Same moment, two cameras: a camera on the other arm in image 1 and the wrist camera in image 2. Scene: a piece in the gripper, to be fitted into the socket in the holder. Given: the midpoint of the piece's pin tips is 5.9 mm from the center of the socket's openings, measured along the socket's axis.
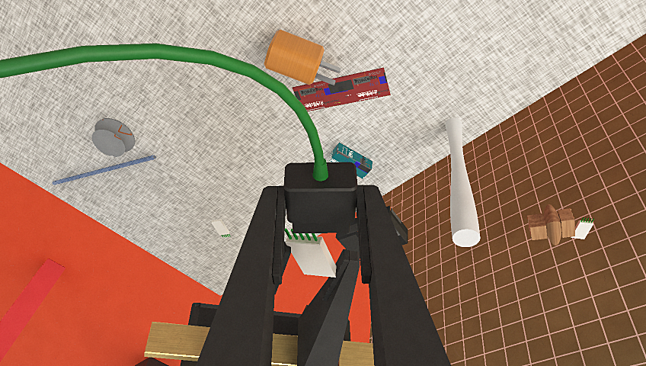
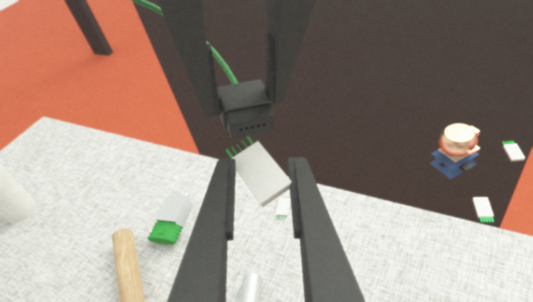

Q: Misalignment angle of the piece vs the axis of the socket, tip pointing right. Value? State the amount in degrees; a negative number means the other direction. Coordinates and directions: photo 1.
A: -15.0
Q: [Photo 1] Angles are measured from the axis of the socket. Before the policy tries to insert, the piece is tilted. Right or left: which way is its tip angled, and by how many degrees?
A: Left, 15.0 degrees
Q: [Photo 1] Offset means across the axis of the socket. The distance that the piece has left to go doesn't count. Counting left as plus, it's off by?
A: 8 mm
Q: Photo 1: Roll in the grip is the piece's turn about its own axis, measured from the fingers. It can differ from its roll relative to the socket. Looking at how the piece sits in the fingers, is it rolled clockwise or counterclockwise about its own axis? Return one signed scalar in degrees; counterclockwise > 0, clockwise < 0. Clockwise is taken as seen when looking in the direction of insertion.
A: 14.8
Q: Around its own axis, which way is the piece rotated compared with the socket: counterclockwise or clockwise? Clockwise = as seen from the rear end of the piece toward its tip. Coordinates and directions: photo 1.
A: counterclockwise
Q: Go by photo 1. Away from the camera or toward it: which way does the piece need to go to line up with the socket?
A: toward
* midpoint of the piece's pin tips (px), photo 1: (298, 230)
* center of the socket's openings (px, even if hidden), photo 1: (321, 222)
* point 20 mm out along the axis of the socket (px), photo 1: (321, 254)
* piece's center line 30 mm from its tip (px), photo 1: (320, 271)
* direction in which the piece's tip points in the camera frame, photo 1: [-0.27, -0.63, -0.73]
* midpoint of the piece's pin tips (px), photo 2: (237, 143)
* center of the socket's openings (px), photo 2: (252, 127)
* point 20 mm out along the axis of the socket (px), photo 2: (266, 161)
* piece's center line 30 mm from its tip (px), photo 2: (276, 194)
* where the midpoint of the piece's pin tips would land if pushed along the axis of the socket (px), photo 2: (234, 133)
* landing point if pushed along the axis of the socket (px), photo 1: (297, 219)
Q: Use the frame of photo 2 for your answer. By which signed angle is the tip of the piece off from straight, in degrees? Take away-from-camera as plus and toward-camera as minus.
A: -3.3°
